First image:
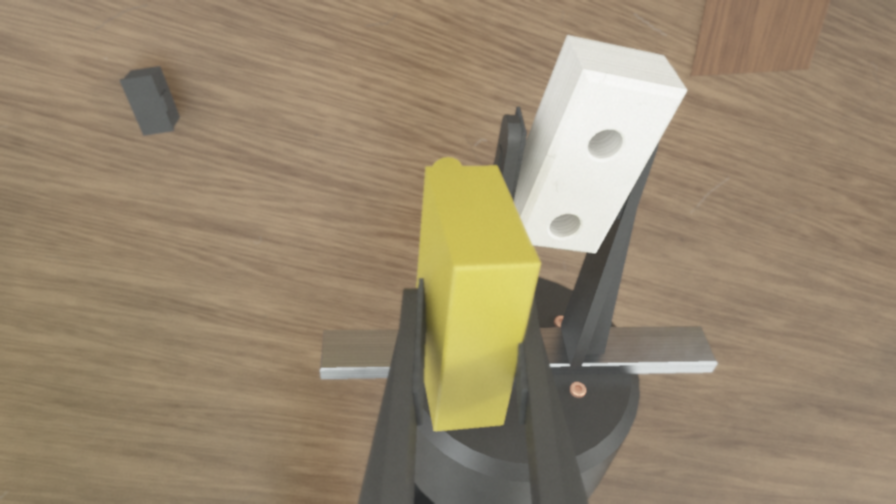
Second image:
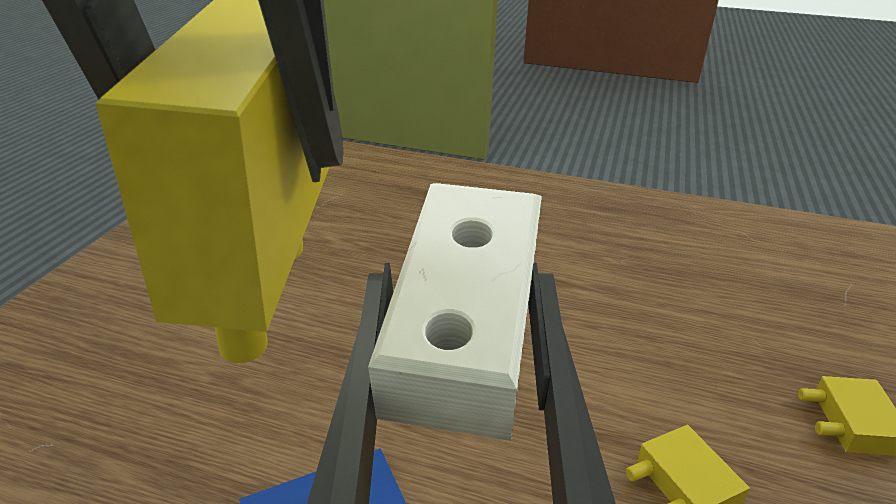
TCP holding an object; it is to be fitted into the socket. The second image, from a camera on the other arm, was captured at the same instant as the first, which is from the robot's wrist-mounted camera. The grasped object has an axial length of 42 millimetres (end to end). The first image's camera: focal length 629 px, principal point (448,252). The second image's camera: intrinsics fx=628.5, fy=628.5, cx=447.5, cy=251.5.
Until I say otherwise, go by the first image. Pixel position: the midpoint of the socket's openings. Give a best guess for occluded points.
(584,188)
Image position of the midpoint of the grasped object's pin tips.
(441,215)
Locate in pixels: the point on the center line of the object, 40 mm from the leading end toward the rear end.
(479,347)
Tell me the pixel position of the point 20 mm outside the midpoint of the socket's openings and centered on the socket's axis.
(607,251)
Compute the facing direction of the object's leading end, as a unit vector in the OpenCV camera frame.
[-0.17, -0.62, 0.76]
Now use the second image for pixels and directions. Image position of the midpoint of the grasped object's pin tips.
(265,295)
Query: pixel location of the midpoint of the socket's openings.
(461,276)
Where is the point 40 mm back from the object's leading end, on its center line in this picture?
(235,53)
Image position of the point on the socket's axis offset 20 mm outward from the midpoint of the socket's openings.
(462,182)
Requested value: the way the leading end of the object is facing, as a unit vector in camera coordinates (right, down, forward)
[-0.08, 0.79, 0.61]
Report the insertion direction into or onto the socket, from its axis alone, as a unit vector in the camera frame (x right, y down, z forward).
[0.01, 0.73, 0.69]
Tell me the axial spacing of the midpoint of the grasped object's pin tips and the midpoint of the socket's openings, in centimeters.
0.19 cm
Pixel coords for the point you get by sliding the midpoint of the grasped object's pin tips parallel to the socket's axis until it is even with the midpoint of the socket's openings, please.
(267,303)
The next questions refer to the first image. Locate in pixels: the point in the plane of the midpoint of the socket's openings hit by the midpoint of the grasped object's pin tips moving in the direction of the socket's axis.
(441,209)
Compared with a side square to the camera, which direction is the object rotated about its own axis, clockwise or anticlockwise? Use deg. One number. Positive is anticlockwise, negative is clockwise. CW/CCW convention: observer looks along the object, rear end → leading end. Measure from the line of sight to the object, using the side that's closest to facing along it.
-18
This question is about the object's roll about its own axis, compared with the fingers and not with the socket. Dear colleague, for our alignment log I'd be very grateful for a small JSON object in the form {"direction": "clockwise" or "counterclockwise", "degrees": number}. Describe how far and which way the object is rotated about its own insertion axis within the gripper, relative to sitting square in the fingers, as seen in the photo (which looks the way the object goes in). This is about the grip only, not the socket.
{"direction": "clockwise", "degrees": 7}
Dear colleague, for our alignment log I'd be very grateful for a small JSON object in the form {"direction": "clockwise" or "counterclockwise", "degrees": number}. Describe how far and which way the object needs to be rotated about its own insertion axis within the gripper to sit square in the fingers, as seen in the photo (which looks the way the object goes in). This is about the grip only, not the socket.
{"direction": "counterclockwise", "degrees": 7}
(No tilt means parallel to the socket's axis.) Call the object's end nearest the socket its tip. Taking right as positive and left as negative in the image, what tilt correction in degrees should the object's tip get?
7°
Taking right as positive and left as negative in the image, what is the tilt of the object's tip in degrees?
-7°
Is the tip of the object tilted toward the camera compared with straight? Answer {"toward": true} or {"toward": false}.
{"toward": false}
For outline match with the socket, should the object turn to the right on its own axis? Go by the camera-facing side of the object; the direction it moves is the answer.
yes
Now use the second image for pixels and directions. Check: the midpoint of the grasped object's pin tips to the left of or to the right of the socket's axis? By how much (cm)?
left, 3.23 cm
